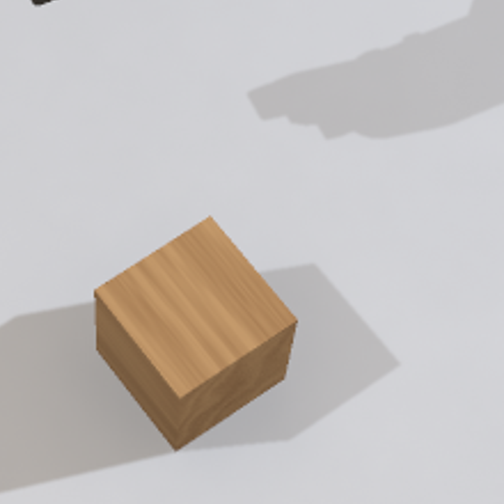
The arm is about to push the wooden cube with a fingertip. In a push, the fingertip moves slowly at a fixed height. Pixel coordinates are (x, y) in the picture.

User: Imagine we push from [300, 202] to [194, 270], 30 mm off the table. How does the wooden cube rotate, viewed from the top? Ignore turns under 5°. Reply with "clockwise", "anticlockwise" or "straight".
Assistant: anticlockwise
